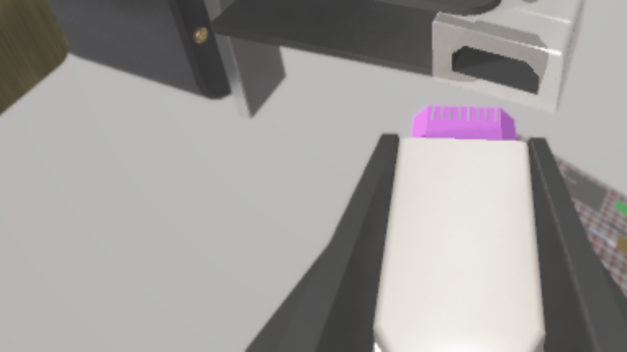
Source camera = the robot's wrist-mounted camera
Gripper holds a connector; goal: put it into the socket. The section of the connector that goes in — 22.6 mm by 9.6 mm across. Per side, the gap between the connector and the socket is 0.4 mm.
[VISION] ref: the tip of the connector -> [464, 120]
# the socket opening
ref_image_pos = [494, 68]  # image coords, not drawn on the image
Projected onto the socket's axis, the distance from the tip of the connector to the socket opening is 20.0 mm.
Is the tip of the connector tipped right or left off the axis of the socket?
Left

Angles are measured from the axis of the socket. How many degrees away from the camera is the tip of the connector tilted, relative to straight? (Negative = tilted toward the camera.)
6°

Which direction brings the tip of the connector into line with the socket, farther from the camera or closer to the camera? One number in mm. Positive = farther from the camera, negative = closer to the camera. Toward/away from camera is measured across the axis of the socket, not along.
2.2

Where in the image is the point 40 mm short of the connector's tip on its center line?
[459, 313]

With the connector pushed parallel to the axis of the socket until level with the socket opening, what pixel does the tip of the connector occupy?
[491, 60]

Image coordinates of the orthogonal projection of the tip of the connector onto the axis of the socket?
[467, 129]

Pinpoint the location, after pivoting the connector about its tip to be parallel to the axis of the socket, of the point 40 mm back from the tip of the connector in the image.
[383, 299]
